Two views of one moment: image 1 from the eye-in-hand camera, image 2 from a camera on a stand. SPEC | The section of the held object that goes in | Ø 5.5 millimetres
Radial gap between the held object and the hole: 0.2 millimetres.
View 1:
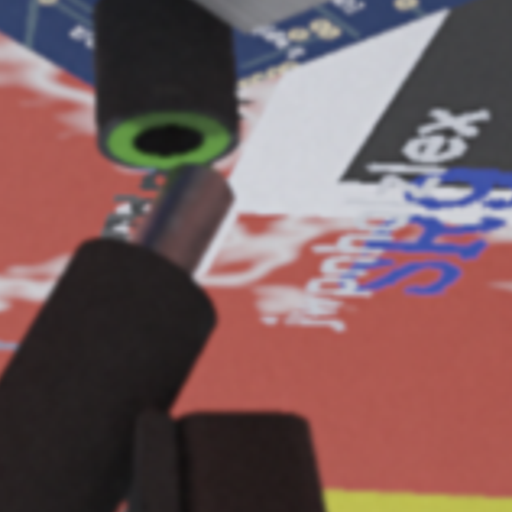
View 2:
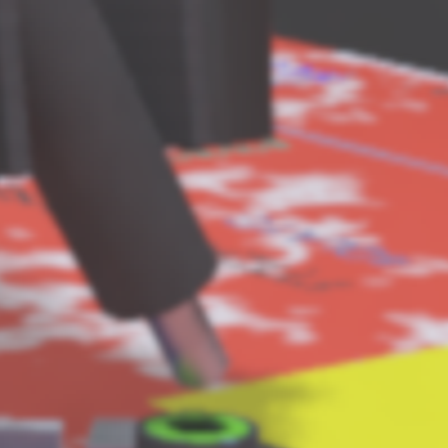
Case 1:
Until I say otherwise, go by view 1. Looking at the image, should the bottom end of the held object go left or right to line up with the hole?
left
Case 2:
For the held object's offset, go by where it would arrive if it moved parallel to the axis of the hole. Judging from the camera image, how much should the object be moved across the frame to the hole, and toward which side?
2.8 mm toward the left
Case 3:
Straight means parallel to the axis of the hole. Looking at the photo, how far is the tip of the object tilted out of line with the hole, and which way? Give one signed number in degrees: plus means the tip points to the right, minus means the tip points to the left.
28°
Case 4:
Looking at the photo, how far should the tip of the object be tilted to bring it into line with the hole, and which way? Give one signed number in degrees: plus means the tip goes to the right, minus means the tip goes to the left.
-28°
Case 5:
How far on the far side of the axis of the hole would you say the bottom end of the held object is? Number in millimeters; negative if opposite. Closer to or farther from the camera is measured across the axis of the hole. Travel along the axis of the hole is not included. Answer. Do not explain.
-1.2
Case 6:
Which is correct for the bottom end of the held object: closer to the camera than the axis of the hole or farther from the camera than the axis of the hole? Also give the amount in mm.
closer, 1.2 mm
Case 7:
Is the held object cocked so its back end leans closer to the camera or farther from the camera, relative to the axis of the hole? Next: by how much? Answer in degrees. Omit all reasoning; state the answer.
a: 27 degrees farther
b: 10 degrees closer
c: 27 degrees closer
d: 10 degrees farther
b
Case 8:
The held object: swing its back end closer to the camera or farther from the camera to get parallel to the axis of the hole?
farther
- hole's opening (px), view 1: [168, 140]
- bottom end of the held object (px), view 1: [207, 178]
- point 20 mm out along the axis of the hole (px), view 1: [181, 382]
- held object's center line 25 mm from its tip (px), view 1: [57, 443]
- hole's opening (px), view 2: [197, 427]
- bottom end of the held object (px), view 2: [206, 376]
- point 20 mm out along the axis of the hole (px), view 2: [201, 218]
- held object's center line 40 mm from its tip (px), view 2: [23, 15]
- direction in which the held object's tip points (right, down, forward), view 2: [0.25, 0.75, 0.61]
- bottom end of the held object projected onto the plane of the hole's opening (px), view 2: [205, 418]
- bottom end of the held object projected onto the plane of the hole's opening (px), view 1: [204, 131]
